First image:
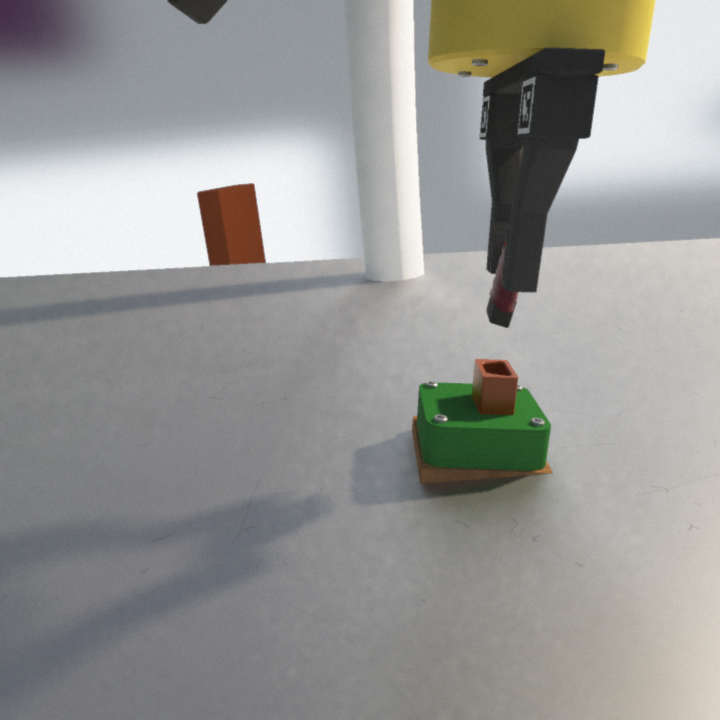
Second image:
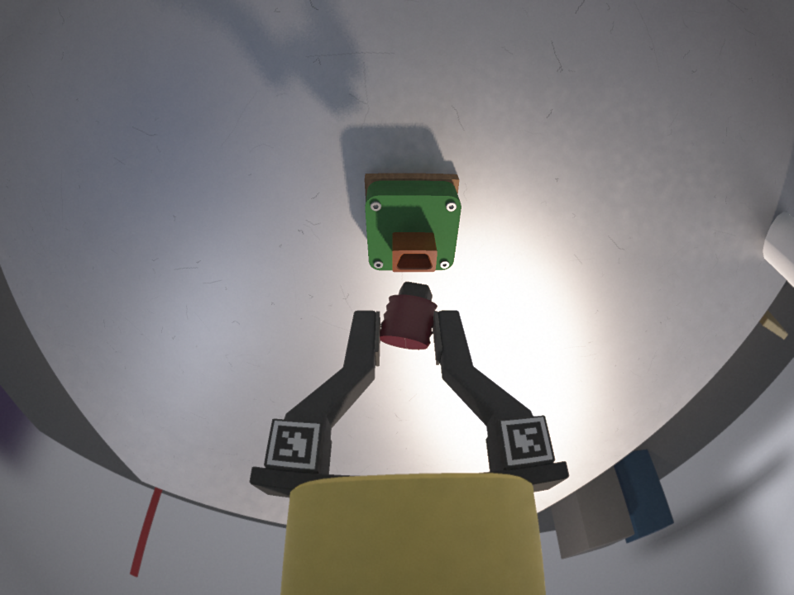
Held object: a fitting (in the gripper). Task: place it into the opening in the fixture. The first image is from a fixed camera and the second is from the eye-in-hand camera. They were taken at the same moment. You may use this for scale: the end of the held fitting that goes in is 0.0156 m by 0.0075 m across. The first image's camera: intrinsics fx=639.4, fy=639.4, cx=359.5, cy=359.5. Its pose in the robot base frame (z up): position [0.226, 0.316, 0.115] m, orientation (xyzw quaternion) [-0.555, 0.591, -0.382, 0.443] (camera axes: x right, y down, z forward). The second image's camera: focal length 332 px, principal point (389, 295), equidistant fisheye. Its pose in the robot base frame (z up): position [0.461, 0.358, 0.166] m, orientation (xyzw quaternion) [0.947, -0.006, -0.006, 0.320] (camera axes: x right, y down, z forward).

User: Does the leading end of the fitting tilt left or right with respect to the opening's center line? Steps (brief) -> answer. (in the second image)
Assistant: Leading end at (416, 287)
20 mm back along its center line: (407, 324)
If it were straight, that would be at (418, 321)
The difference has a component of 11.6 px left
At about 2.43 px/mm, that's 11.6 / 2.43 = 4.8 mm
Its rear end leans asin(4.8 / 20) = 14° that way, so its leading end points right
=> Right
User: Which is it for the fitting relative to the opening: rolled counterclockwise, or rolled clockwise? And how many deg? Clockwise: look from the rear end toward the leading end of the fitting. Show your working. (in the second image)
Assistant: Across its leading end, its midline runs from (400, 285) to (432, 290)
Matched to the opening, that would run from (400, 285) to (432, 290)
So it's rolled about 0°
=> 0°
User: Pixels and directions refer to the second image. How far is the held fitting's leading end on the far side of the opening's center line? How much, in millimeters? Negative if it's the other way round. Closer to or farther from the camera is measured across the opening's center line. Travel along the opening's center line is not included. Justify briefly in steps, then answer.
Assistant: The second image: leading end at (416, 287), opening at (414, 261)
The first image: leading end at (496, 317), opening at (495, 367)
Let g be the gap along the axis, d the offset away from the second image's camera, and s the offset to the right in the second image
s ≈ 0.0 mm
In the second image it looks 11.8 mm out along the axis: 0.63 g + 0.78 d = 11.8
In the first image it looks 19.7 mm out along the axis: 0.95 g + 0.1 d + 0.3 s = 19.7
Solving: g = 20.9 mm, d = -1.8 mm
=> -1.8
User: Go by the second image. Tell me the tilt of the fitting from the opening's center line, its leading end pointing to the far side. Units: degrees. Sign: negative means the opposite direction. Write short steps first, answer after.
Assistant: Leading end at (416, 287)
20 mm back along its center line: (407, 324)
If it were straight, that would be at (418, 321)
The difference has a component of 3.1 px to the far side
At about 1.57 px/mm, that's 3.1 / 1.57 = 2.0 mm
Its rear end leans asin(2.0 / 20) = 6° that way, so its leading end points to the near side
=> -6
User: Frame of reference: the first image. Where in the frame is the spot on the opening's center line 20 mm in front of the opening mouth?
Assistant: (500, 320)
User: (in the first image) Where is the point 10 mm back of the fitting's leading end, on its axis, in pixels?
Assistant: (503, 295)
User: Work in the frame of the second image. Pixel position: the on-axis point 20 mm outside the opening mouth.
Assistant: (416, 289)
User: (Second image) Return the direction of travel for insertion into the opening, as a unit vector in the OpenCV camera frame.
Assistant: [0.01, -0.71, 0.71]
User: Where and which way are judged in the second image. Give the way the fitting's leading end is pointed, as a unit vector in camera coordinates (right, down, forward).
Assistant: [0.23, -0.77, 0.60]
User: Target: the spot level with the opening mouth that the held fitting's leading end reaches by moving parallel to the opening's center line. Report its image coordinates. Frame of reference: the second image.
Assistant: (414, 258)
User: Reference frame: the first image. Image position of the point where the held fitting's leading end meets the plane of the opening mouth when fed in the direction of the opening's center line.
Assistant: (491, 367)
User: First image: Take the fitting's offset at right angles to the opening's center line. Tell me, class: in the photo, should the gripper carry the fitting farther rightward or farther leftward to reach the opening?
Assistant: It should carry it farther rightward.
